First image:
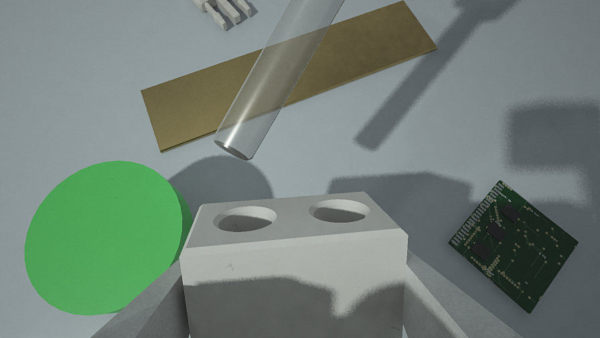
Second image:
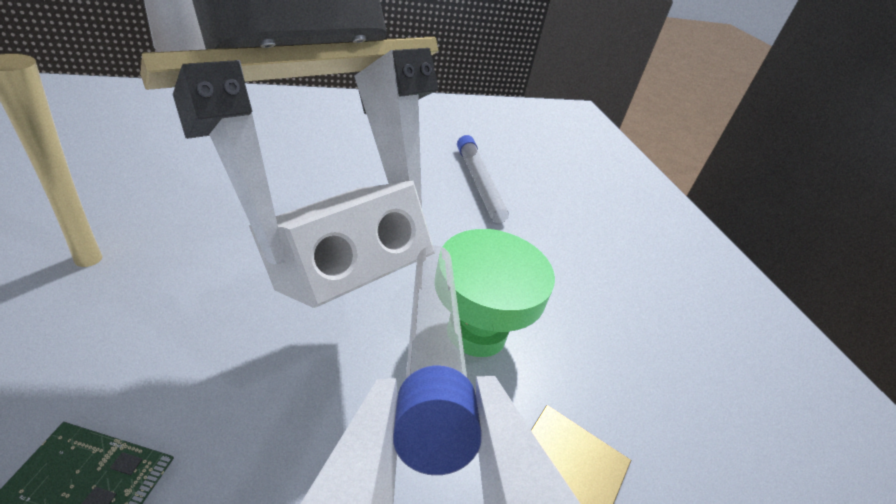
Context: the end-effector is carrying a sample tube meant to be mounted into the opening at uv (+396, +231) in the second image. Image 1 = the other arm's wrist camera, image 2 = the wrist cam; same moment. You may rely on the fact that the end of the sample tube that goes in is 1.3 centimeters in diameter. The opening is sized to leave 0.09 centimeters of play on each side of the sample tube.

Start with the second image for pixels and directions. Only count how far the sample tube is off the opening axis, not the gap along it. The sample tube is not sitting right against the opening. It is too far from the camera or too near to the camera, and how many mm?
Too far from the camera, by 8 mm.

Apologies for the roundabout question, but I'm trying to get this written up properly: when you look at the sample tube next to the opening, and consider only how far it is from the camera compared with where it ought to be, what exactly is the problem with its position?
It's too far from the camera

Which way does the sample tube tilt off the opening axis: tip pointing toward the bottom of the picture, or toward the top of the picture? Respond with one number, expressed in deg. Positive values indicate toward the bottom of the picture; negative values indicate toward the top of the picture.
-16

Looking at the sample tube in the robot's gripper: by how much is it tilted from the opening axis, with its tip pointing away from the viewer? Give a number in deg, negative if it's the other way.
30

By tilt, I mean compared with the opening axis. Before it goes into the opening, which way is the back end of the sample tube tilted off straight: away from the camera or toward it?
The back end is tilted 30° toward the camera.
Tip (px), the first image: (231, 150)
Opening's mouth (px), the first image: (245, 217)
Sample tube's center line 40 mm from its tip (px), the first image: (301, 29)
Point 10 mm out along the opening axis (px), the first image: (242, 183)
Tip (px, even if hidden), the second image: (434, 261)
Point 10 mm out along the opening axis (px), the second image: (408, 231)
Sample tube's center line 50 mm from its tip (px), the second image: (435, 316)
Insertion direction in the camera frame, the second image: [-0.55, -0.05, 0.83]
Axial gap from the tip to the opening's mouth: 16 mm
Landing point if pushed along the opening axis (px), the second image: (412, 258)
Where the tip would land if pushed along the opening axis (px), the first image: (236, 202)

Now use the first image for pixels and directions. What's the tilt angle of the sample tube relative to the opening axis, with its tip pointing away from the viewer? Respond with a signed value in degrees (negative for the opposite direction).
0
